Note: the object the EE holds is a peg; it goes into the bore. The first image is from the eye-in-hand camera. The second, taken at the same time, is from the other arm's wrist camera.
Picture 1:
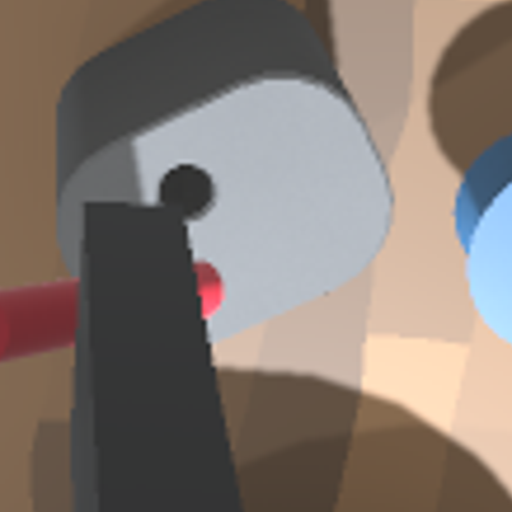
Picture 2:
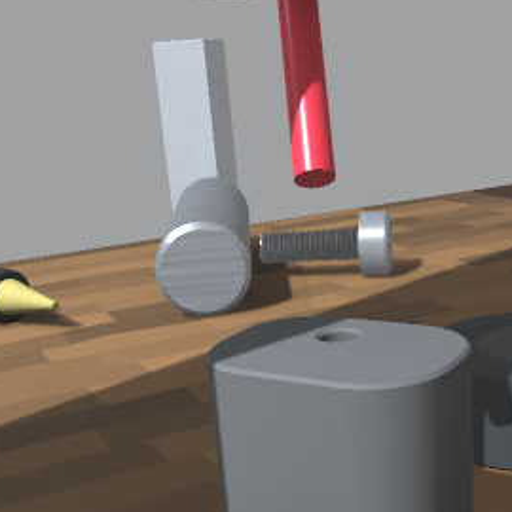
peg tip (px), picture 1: (197, 288)
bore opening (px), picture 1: (186, 191)
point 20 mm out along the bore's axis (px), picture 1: (200, 257)
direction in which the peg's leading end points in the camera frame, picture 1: [0.49, -0.07, 0.87]
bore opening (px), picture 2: (338, 334)
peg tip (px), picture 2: (314, 178)
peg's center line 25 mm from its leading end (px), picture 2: (299, 23)
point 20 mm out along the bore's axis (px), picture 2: (330, 201)
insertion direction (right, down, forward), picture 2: [0.07, 0.93, 0.36]
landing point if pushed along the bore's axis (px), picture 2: (325, 336)
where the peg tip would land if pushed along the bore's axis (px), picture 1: (181, 208)

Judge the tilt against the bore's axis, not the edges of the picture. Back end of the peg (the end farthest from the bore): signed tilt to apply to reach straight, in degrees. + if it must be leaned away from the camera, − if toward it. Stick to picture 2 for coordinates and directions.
-34°

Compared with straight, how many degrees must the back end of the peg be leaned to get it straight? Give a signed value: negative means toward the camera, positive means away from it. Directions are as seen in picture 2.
-34°
